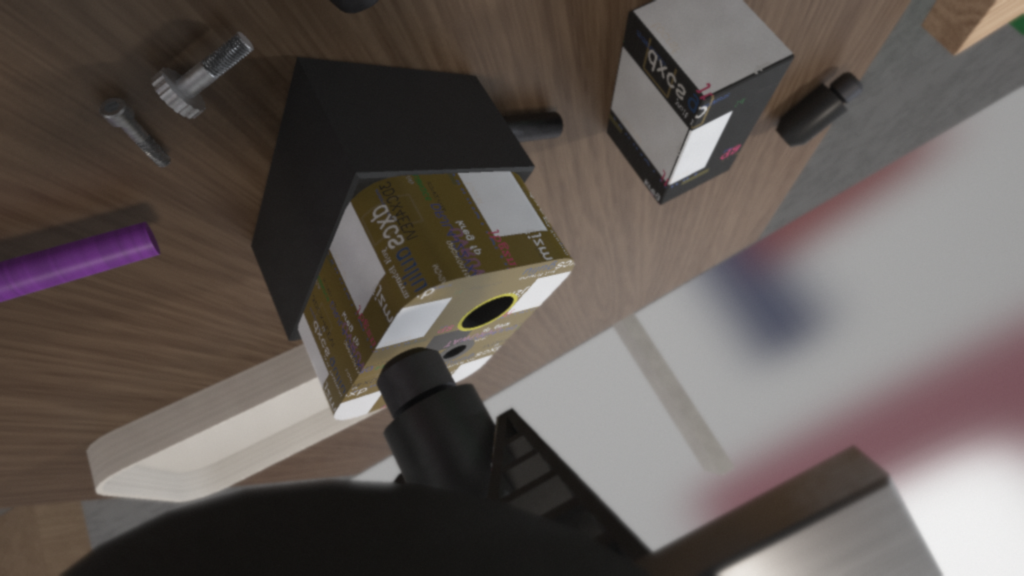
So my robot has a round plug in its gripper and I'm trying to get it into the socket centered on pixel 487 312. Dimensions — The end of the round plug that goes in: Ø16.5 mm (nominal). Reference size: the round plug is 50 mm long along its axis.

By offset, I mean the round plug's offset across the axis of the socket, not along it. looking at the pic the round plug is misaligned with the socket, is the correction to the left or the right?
to the right
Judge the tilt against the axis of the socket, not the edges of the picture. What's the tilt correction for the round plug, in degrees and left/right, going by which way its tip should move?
2° right
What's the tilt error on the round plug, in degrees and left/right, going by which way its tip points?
2° left
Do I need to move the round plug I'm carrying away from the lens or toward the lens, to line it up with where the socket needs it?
I need to move it away from the lens.
